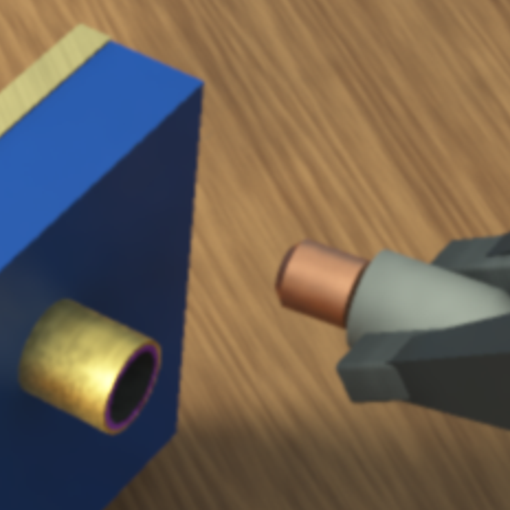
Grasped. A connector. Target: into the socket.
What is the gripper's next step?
Swing the connector's tail end 5° down in the image and 3° closer to the camera, pivoting on its tip. Shift the connector 26.0 mm down in the image and 34.9 mm closer to the camera. Then guide it straight in.

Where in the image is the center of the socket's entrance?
(132, 387)

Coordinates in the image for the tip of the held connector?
(286, 269)

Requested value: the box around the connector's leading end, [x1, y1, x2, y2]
[275, 245, 297, 293]

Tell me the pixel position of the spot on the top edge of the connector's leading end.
(295, 245)

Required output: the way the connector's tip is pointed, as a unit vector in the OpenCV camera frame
[-0.86, -0.34, 0.38]

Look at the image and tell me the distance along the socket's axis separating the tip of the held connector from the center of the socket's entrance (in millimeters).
0.6 mm

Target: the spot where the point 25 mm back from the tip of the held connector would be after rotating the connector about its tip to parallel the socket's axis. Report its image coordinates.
(426, 335)

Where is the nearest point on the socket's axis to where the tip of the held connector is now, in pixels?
(135, 389)

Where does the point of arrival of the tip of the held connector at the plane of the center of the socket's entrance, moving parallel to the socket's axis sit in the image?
(283, 268)
